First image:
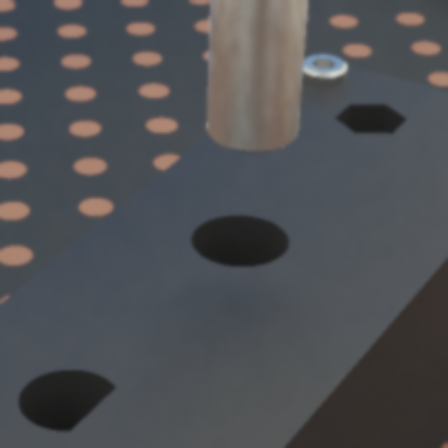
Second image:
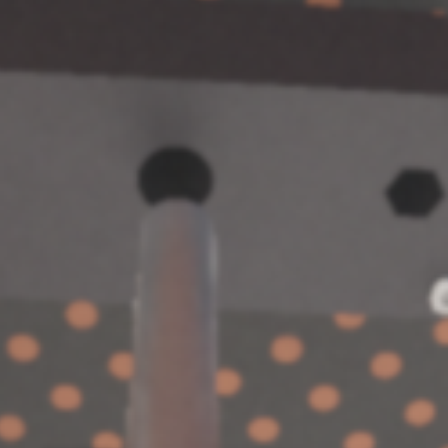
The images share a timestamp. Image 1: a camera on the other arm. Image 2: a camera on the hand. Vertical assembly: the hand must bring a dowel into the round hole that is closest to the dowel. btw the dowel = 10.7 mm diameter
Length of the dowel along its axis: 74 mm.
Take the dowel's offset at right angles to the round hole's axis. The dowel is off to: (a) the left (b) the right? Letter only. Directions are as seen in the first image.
b
